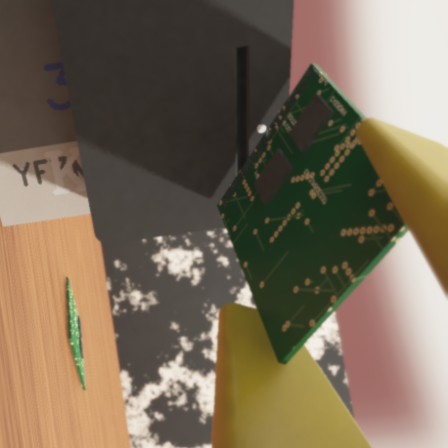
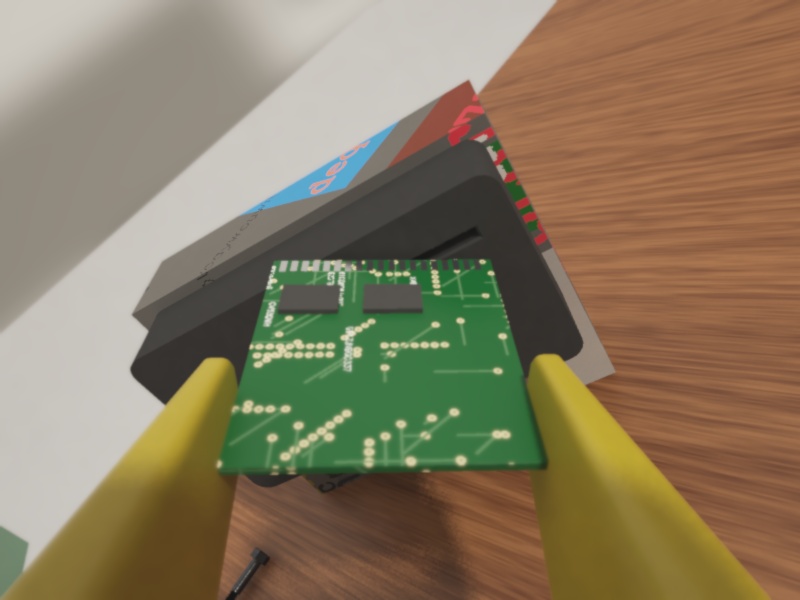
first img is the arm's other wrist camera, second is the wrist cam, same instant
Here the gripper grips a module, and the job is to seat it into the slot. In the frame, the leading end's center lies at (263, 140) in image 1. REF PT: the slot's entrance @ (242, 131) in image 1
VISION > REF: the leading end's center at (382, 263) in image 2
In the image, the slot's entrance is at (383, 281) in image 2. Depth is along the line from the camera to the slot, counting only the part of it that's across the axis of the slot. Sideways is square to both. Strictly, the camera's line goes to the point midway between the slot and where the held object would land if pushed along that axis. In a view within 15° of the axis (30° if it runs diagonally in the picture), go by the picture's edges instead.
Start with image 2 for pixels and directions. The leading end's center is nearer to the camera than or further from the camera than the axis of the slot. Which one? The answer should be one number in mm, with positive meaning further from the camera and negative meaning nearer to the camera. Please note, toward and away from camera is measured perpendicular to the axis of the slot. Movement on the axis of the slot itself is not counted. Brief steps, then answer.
Image 2: leading end at (382, 263), slot at (383, 281)
Image 1: leading end at (263, 140), slot at (242, 131)
Let g be the gap along the axis, d the offset away from image 2's camera, and s the offset to the right in image 2
s ≈ -0.1 mm
In image 2 it looks -3.4 mm out along the axis: 0.54 g + 0.84 d = -3.4
In image 1 it looks 4.2 mm out along the axis: 0.56 g - 0.67 d + 0.49 s = 4.2
Solving: g = 1.6 mm, d = -5.0 mm
So: -5.0
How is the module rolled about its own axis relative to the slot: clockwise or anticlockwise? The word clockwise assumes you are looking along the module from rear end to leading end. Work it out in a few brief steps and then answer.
Across its leading end, its midline runs from (275, 263) to (488, 262)
Matched to the slot, that would run from (295, 308) to (478, 213)
So it's rolled about 31° clockwise
So: clockwise
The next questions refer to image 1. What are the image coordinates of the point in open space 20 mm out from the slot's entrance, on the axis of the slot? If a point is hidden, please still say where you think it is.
(268, 178)
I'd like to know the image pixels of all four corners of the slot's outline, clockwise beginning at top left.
(237, 49), (247, 47), (246, 200), (238, 201)
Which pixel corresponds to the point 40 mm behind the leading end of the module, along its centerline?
(329, 253)
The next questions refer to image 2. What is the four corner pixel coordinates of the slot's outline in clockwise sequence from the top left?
(294, 321), (475, 228), (480, 237), (300, 328)
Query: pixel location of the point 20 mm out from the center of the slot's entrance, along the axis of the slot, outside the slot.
(384, 345)
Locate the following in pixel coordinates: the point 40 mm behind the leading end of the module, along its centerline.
(383, 415)
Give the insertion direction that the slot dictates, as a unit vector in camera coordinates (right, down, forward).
[-0.03, -0.57, 0.82]
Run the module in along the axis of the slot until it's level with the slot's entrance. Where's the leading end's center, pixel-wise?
(382, 259)
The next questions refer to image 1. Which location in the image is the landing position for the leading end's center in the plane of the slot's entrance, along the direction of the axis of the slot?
(261, 137)
